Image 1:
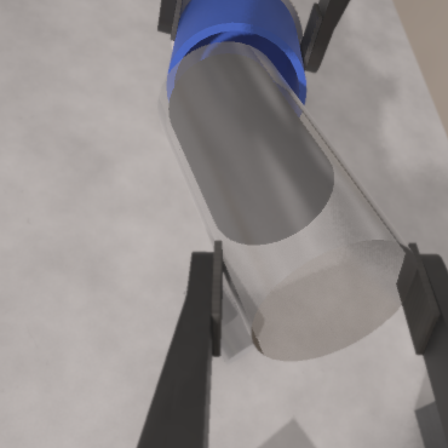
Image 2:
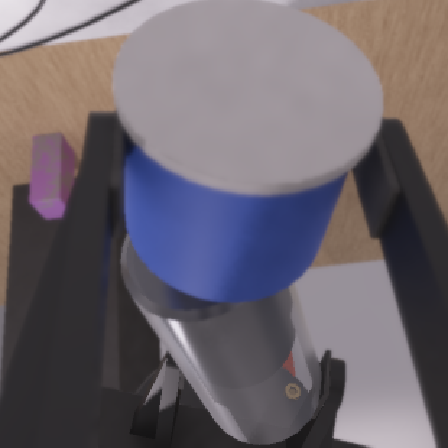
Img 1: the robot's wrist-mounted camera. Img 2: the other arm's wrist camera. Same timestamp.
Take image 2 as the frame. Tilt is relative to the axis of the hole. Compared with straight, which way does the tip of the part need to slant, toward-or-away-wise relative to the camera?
Away from the camera

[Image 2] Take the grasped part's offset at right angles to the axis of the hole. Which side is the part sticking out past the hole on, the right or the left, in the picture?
left

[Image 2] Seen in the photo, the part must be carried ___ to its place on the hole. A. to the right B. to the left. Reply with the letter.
A

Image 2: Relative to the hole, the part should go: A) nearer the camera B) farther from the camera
B

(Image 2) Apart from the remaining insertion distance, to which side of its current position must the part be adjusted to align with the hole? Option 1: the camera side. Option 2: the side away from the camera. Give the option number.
2

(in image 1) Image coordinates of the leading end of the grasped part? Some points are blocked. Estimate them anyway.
(219, 100)

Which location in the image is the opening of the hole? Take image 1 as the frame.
(237, 93)

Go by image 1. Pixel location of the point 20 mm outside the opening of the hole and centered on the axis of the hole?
(237, 141)

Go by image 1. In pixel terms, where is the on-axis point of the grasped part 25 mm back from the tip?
(260, 172)

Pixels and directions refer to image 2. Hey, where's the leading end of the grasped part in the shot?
(196, 241)

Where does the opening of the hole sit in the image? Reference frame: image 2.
(225, 211)

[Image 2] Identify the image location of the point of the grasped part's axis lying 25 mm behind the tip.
(230, 312)

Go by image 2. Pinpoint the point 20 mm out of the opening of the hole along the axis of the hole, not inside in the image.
(213, 276)

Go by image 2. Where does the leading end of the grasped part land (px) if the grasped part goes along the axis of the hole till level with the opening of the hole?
(200, 215)

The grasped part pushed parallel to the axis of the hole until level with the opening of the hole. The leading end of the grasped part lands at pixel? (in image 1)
(220, 85)

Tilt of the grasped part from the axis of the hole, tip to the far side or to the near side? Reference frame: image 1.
near side
